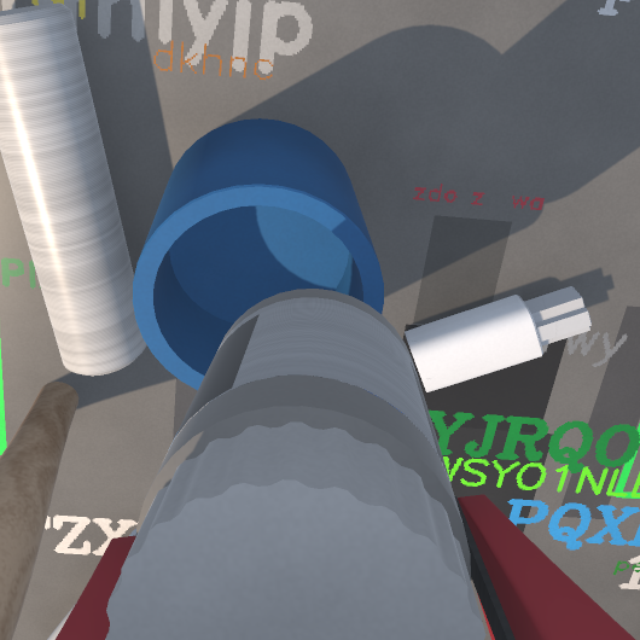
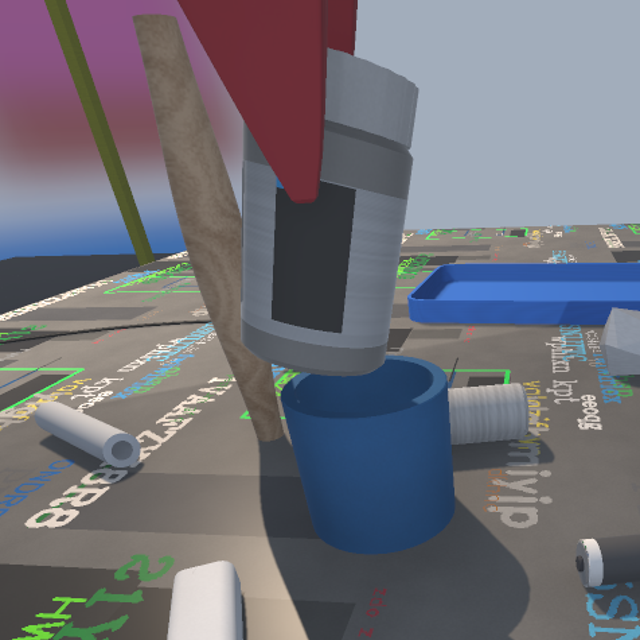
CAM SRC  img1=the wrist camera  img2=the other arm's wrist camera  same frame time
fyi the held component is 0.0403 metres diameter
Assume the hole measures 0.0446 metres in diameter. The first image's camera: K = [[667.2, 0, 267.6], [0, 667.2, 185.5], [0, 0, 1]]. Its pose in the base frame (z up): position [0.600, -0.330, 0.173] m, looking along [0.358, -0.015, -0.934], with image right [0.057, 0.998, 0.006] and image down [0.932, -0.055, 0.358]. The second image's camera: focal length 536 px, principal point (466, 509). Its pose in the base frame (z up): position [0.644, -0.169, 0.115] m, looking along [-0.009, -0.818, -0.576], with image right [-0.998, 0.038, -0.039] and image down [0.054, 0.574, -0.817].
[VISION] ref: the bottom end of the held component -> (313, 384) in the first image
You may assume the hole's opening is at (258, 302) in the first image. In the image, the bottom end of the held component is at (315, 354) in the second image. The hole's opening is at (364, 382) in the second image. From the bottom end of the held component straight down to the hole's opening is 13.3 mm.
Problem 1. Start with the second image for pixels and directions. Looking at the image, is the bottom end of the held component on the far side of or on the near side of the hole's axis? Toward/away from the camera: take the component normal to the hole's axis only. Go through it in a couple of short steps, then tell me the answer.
The second image: leading end at (315, 354), hole at (364, 382)
The first image: leading end at (313, 384), hole at (258, 302)
Let g be the gap along the axis, d the offset away from the second image's camera, and s the offset to the right in the second image
s ≈ -13.3 mm
In the second image it looks 9.5 mm out along the axis: 0.93 g + 0.36 d + 0.01 s = 9.5
In the first image it looks 11.2 mm across the axis (right is positive): -0.96 d - 0.28 s = 11.2
Solving: g = 13.4 mm, d = -7.8 mm
Answer: near side

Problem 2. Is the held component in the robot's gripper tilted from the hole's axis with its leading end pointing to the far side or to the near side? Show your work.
If it were straight, the held component would be seen about 72° from end-on
It's seen about 74° from end-on
Its rear end leans 74 - 72 = 2° to the far side, so its leading end points to the near side
Answer: near side

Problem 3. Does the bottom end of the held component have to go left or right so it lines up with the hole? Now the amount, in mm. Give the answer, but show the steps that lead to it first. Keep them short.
Leading end at (315, 354), hole at (364, 382)
Gap along the axis ≈ 13.3 mm
Pushed straight in, it lands at (323, 397)
Its miss has a component of 43.1 px left
Scale that way ≈ 3.23 px/mm
Offset = 43.1 / 3.23 = 13.3 mm
Answer: 13.3 mm right

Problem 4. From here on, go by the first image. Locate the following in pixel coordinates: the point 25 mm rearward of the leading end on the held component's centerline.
(308, 447)

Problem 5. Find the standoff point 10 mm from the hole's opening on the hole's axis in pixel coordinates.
(258, 328)

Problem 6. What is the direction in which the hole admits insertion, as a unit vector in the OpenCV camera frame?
[-0.01, -0.36, 0.93]

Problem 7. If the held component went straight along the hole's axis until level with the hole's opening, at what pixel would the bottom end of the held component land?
(309, 345)
